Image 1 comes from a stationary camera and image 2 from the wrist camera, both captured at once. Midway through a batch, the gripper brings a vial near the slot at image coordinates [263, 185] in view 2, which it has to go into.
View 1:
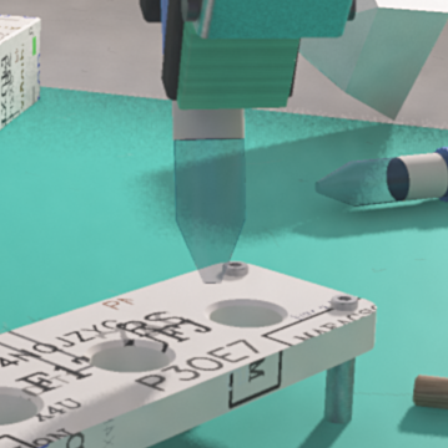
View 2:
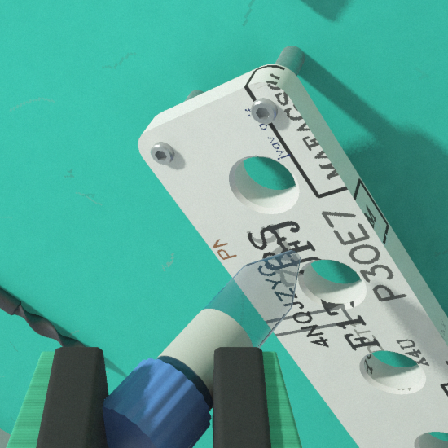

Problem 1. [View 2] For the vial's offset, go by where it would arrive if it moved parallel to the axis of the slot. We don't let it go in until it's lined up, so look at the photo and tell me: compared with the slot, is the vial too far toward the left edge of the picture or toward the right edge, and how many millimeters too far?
Toward the right edge, 10.5 mm
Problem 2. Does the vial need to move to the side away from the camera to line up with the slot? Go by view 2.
No
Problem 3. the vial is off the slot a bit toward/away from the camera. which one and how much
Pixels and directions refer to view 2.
away, 5.9 mm
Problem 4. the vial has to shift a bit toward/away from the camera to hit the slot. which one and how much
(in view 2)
toward, 5.9 mm
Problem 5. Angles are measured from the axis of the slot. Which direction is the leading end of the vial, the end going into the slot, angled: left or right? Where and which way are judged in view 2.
right
